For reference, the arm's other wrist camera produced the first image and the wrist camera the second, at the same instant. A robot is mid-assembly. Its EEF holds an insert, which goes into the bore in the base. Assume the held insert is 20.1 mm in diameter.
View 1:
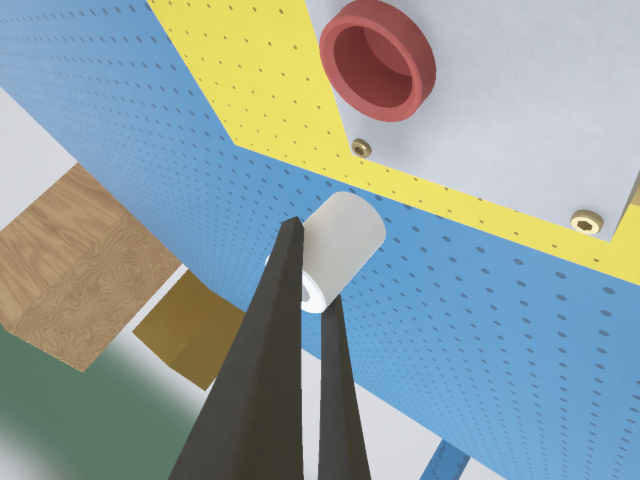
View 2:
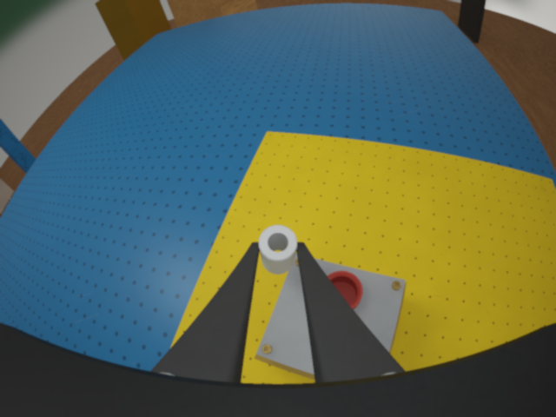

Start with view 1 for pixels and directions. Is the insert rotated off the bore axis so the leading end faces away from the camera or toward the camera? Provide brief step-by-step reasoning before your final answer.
Leading end at (356, 220)
20 mm back along its center line: (313, 265)
If it were straight, that would be at (315, 273)
The difference has a component of 3.8 px toward the camera
At about 1.04 px/mm, that's 3.8 / 1.04 = 3.7 mm
Its back end leans asin(3.7 / 20) = 11° that way, so its leading end points away from the camera
=> Away

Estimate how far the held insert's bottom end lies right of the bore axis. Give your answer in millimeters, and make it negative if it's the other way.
20.9

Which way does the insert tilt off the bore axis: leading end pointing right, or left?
Right

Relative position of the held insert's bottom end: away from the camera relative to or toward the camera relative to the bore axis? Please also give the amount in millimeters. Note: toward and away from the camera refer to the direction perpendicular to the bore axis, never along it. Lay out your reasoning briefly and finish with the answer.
View 1: leading end at (356, 220), bore at (367, 74)
View 2: leading end at (278, 258), bore at (341, 290)
Let g be the gap along the axis, d the offset away from view 1's camera, and s the offset to the right in view 1
s ≈ 20.9 mm
In view 1 it looks 30.4 mm out along the axis: 0.79 g + 0.61 d - 0.08 s = 30.4
In view 2 it looks -40.7 mm across the axis (right is positive): -0.7 d - 0.71 s = -40.7
Solving: g = 12.1 mm, d = 36.9 mm
=> Away, 36.9 mm
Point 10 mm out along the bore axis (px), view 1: (340, 103)
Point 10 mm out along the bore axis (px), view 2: (342, 286)
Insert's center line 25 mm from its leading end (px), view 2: (278, 244)
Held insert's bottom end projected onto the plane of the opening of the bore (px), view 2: (281, 265)
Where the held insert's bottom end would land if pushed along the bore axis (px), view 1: (379, 190)

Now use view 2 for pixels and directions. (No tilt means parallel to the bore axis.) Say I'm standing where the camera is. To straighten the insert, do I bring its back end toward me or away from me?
Away

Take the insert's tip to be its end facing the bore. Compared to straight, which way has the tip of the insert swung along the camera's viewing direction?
Away from the camera

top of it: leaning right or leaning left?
right

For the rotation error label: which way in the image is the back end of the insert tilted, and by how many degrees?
Right, 9°
